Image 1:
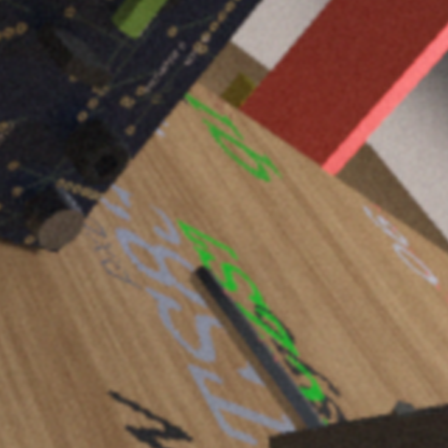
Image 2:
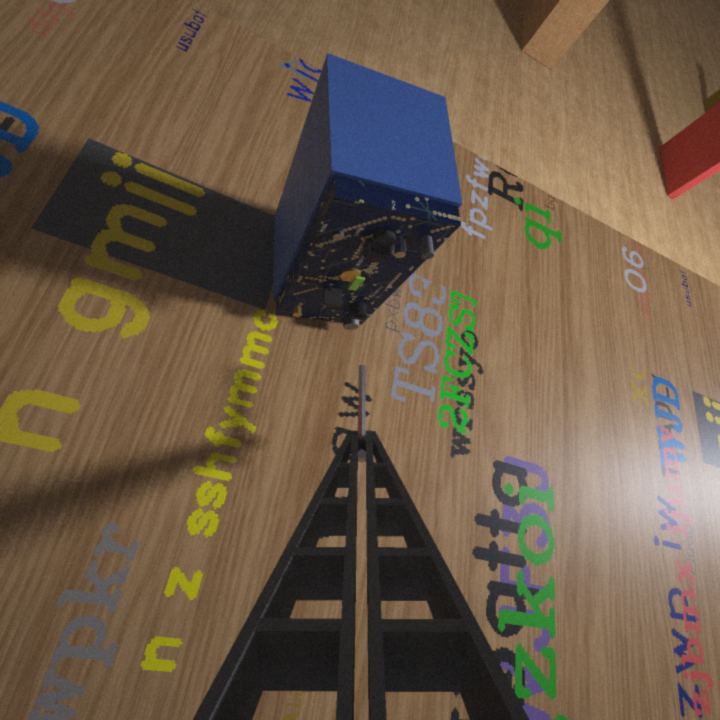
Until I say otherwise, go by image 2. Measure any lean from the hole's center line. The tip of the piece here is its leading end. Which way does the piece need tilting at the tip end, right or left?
Left
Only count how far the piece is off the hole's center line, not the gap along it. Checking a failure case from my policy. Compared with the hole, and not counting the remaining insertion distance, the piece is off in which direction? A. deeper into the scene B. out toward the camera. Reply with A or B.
B
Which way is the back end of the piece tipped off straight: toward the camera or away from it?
The back end is tipped toward the camera.
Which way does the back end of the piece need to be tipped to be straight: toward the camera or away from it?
The back end needs to be tipped away from the camera.
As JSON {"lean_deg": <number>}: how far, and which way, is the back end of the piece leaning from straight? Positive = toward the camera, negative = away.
{"lean_deg": 2}
